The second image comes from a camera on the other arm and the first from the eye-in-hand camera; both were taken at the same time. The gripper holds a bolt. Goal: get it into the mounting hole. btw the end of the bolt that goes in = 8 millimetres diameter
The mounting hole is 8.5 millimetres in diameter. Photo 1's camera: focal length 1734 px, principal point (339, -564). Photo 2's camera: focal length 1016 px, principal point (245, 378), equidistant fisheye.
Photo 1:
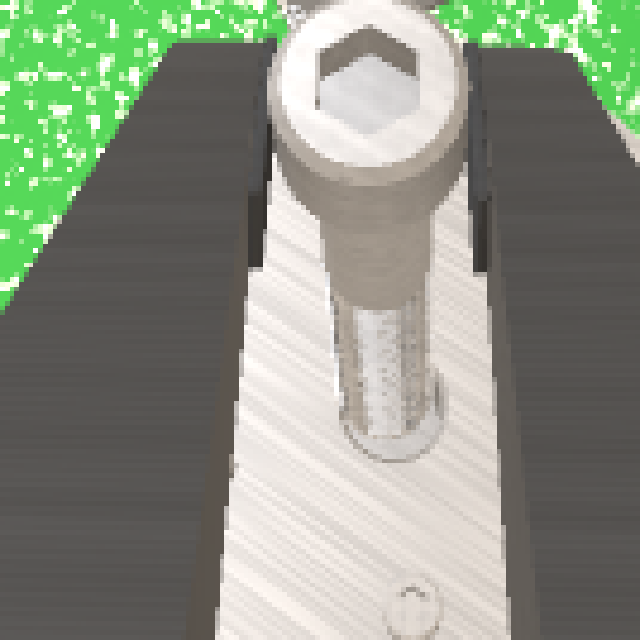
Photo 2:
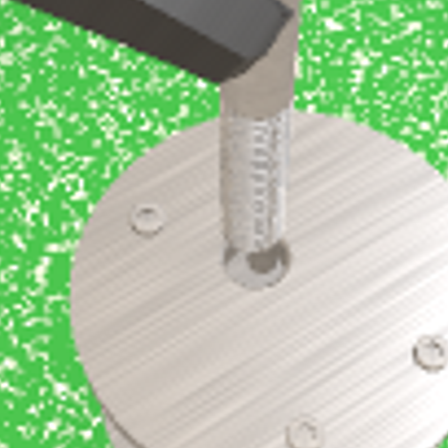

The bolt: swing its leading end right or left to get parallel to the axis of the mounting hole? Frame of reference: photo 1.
Left
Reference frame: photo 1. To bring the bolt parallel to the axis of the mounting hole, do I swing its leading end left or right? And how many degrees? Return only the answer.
2 degrees left
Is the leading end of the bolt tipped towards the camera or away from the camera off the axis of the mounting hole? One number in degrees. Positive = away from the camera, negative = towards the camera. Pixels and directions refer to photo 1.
1
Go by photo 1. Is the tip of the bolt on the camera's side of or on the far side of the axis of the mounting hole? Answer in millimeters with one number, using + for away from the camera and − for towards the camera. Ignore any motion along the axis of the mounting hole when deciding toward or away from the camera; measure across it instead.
-1.1
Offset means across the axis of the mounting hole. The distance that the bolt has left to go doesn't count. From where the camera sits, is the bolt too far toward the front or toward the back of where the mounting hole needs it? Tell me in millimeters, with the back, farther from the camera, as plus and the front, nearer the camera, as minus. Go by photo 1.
-1.1 mm
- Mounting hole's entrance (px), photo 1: (393, 402)
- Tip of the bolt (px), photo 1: (384, 390)
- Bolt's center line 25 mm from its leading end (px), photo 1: (378, 271)
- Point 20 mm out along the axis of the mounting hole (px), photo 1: (397, 308)
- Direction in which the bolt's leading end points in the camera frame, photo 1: [0.04, 0.72, 0.69]
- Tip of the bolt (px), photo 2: (252, 227)
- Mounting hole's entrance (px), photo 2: (255, 256)
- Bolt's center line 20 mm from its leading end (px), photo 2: (255, 135)
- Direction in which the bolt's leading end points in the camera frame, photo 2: [-0.01, 0.38, 0.92]
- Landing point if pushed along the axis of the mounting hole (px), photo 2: (251, 248)
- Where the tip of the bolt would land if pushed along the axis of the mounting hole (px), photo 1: (383, 415)
